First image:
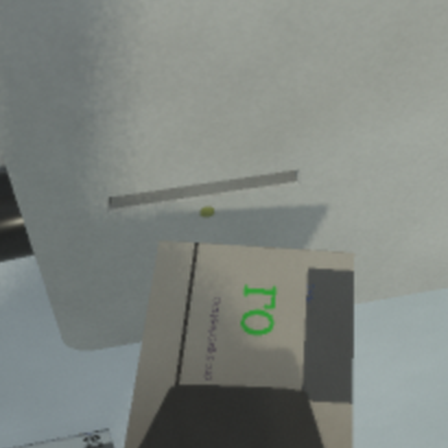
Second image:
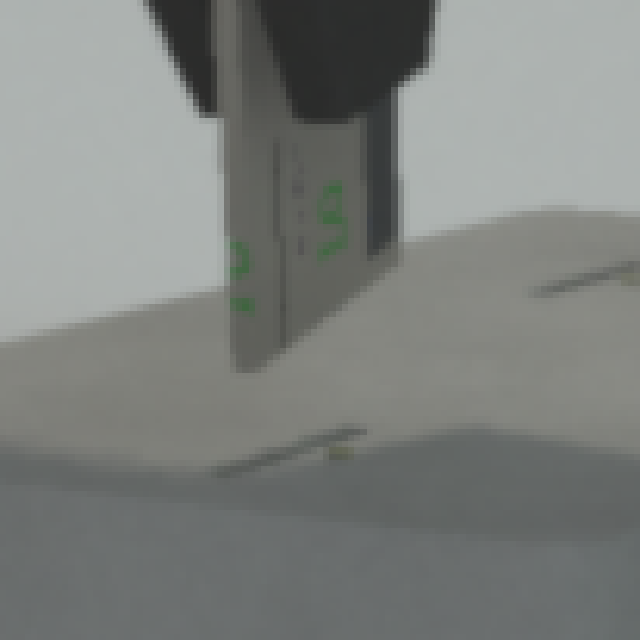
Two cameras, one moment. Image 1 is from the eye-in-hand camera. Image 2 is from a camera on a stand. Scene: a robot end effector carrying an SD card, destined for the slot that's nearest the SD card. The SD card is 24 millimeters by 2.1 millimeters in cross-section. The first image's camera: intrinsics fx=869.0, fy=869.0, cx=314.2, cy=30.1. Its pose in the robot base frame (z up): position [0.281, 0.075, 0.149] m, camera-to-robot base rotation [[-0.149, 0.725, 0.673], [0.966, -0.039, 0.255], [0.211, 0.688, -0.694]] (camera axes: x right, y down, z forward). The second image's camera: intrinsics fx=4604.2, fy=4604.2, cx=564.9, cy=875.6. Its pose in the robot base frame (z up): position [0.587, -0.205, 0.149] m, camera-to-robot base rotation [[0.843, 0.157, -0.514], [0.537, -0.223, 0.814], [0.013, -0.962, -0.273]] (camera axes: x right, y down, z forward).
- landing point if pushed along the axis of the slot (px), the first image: (244, 184)
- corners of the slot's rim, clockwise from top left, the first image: (108, 199), (298, 171), (297, 183), (110, 211)

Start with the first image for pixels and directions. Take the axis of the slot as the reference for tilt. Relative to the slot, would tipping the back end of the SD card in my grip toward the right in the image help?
Yes

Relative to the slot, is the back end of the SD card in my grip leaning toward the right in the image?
No
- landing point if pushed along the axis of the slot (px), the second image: (319, 439)
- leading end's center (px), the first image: (257, 249)
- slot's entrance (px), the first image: (205, 191)
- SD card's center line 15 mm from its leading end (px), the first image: (246, 372)

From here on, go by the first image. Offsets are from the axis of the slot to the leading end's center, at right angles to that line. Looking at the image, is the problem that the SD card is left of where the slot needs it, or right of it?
It's right of it.

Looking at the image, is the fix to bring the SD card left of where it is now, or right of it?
The fix is to bring it left.
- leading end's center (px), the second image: (319, 316)

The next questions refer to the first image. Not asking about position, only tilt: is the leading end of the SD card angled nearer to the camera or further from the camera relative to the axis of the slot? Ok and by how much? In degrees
nearer, 4.6 degrees

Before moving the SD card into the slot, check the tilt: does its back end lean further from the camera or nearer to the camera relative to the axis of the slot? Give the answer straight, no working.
further
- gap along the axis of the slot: 10.0 mm

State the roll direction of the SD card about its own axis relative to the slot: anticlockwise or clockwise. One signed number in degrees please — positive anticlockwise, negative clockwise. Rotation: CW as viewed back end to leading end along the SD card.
0.0
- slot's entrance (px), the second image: (290, 449)
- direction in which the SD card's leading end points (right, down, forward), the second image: [0.01, 0.86, 0.52]
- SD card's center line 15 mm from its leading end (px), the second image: (311, 140)
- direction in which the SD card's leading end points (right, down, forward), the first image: [0.04, -0.76, 0.65]
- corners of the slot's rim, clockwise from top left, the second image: (195, 473), (351, 424), (380, 427), (226, 476)
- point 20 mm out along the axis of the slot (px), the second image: (289, 198)
